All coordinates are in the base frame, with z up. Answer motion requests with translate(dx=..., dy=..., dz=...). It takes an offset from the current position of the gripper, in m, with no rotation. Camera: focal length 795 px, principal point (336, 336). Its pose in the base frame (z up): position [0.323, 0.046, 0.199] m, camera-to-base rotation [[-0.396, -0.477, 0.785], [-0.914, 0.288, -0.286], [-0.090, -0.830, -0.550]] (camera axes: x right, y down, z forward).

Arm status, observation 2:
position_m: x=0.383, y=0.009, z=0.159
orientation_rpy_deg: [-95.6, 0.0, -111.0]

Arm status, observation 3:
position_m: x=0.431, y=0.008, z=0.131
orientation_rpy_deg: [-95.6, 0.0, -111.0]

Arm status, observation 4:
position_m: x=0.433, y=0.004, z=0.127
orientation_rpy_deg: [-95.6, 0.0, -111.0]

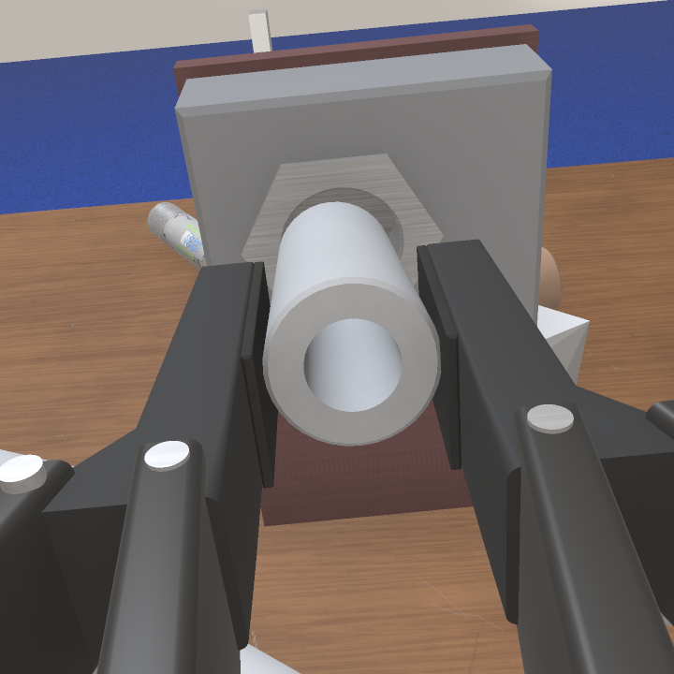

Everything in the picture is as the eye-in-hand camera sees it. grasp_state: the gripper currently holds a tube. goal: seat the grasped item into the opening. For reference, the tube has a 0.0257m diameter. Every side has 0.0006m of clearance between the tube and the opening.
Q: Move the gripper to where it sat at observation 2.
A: translate(dx=-0.050, dy=0.005, dz=0.032)
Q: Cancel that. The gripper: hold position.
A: translate(dx=0.000, dy=0.000, dz=0.000)
